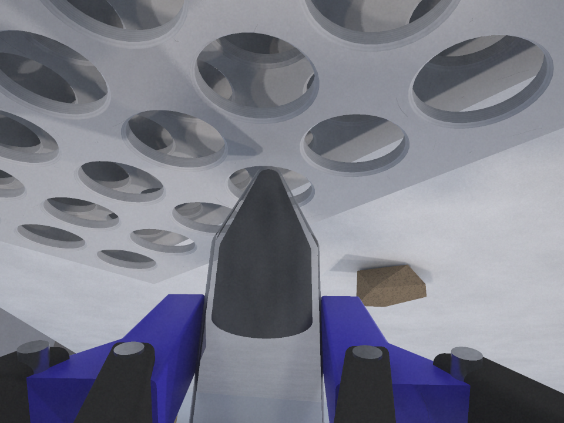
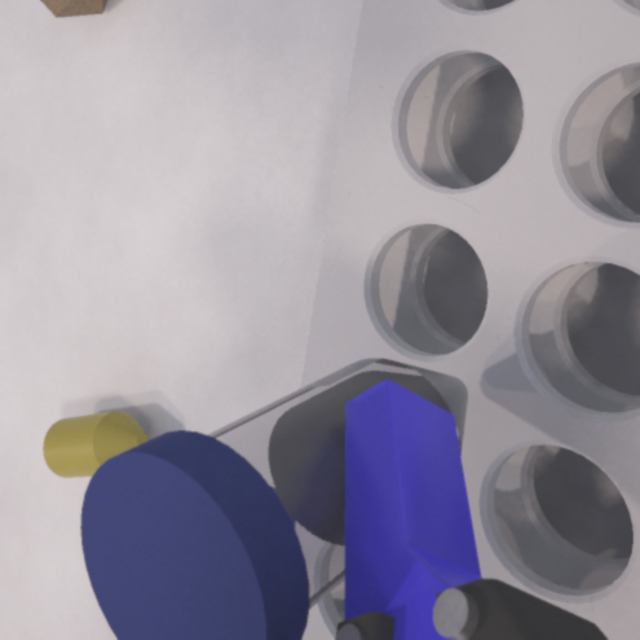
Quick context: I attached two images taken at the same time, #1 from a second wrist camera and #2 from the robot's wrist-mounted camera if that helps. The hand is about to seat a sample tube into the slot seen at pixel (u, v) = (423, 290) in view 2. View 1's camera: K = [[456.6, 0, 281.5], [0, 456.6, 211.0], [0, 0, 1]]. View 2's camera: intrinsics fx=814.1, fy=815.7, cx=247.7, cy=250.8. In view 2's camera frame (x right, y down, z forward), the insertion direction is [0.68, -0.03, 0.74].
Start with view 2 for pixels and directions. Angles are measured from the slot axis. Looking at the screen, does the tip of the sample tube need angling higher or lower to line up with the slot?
Lower
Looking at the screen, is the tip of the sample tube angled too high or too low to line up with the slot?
Too high
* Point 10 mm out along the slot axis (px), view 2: [397, 293]
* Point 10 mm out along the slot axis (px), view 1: [267, 217]
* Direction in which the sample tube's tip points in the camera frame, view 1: [0.02, -0.82, 0.57]
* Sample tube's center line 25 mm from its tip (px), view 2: [385, 435]
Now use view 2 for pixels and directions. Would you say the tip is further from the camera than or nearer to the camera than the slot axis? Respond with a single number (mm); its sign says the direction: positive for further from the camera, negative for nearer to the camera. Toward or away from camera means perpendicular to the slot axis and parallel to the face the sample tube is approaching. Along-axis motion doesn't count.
-4.8
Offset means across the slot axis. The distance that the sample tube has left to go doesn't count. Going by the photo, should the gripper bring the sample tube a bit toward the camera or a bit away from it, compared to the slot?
A bit away from the camera, 4.8 mm.
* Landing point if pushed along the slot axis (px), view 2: [468, 387]
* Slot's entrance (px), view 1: [269, 190]
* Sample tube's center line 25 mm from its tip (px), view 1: [265, 252]
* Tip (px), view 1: [269, 173]
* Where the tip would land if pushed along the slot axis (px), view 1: [270, 153]
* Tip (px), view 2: [452, 392]
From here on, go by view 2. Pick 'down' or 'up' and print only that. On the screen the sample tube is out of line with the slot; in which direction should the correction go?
up
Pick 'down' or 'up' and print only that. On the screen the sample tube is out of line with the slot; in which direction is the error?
down
